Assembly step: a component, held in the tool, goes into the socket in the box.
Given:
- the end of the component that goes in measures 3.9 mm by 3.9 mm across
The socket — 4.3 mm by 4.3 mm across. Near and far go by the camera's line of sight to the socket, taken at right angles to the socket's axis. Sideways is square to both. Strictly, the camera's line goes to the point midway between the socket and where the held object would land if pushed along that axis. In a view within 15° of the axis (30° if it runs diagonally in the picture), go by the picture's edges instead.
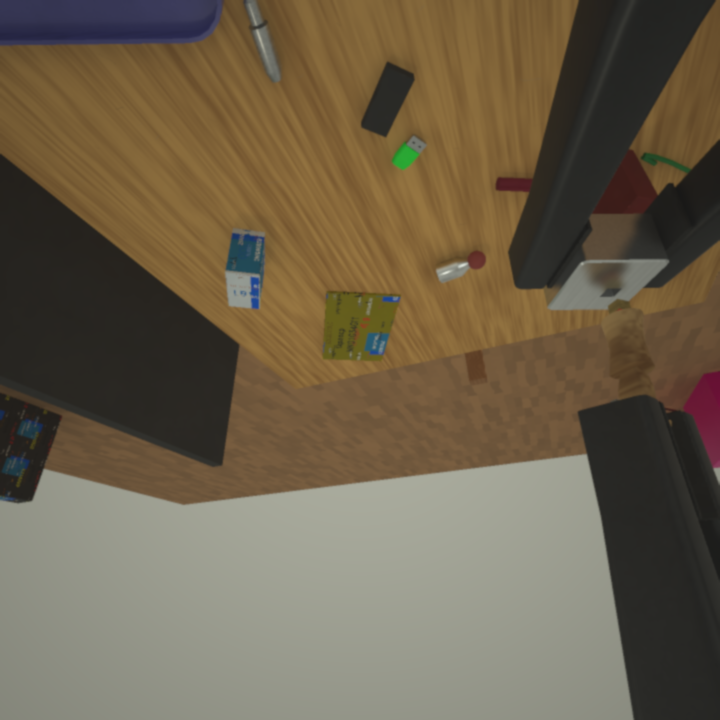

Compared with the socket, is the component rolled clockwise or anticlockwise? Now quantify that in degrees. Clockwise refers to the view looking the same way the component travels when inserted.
Can't tell exactly from this view: somewhere between 32° clockwise and 2° clockwise. A closer look or another angle would help.
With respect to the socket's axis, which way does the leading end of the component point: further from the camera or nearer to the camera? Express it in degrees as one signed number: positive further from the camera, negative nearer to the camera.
5
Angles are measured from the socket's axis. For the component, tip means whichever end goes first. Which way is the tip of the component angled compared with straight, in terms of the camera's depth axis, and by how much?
Away from the camera, 5°
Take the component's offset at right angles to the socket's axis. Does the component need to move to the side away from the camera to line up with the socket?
No
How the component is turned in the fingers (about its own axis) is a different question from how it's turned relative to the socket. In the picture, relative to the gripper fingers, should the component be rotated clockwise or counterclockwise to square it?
It should be rotated clockwise.
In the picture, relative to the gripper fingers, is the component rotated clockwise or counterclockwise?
It's rotated counterclockwise.
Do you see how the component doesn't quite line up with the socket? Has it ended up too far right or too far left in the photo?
It's ended up too far right.
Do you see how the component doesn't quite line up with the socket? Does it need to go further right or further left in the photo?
It needs to go further left.
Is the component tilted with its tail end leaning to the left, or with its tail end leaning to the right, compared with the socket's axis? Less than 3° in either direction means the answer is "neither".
left
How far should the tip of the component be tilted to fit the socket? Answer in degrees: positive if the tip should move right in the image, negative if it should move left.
-4°
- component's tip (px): (618, 303)
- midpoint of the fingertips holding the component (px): (637, 414)
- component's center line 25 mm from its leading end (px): (633, 381)
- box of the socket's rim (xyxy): [599, 288, 622, 296]
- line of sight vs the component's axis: 58°
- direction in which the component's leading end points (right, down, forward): [0.10, -0.89, 0.44]
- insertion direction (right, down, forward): [-0.01, -0.91, 0.41]
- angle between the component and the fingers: 8°
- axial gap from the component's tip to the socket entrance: 2.2 mm
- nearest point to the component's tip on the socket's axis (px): (612, 299)
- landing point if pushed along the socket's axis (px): (616, 296)
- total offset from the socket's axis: 3.7 mm
